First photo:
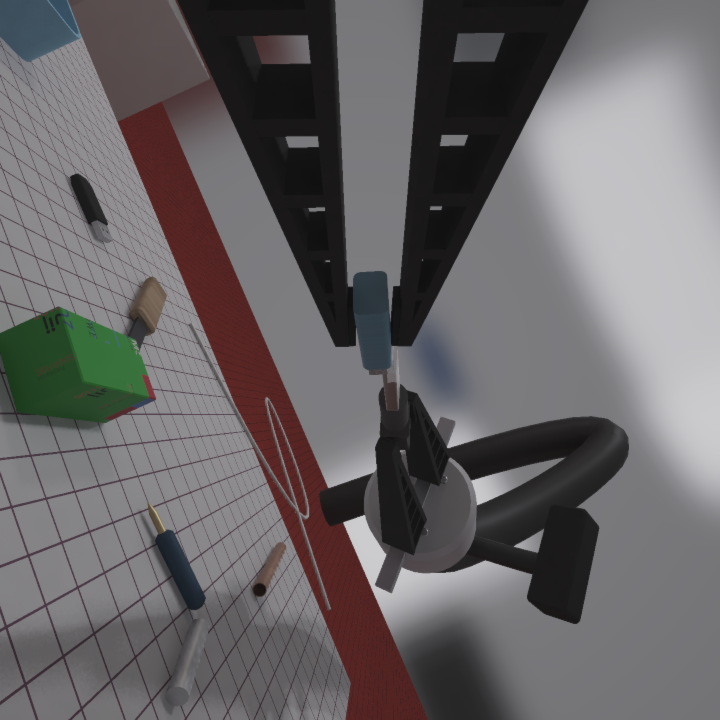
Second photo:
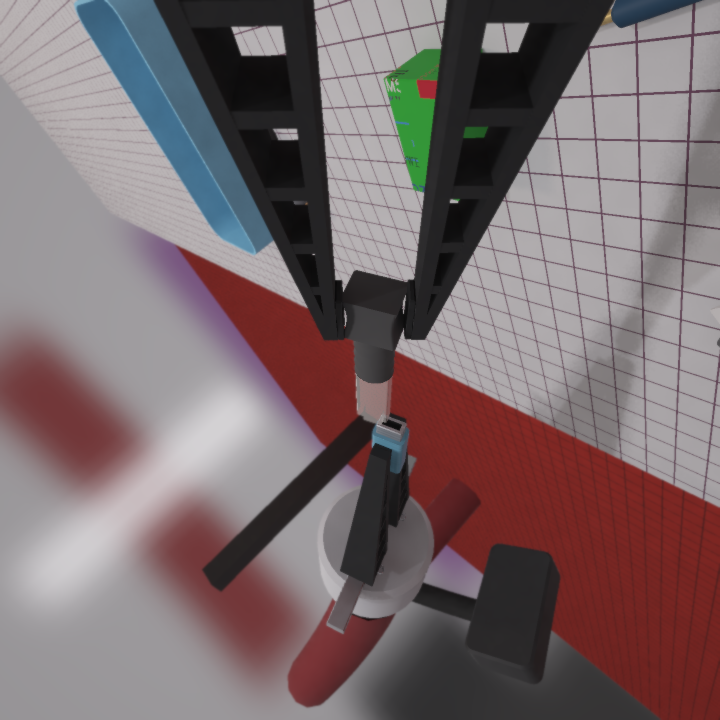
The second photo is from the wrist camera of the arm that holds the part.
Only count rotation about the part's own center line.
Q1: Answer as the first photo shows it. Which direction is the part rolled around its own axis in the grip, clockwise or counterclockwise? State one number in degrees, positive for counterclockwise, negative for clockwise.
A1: 19
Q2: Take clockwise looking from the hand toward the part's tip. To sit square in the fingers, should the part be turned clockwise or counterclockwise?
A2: counterclockwise
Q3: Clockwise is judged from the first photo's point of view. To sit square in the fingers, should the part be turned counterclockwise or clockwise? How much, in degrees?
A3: clockwise, 19°
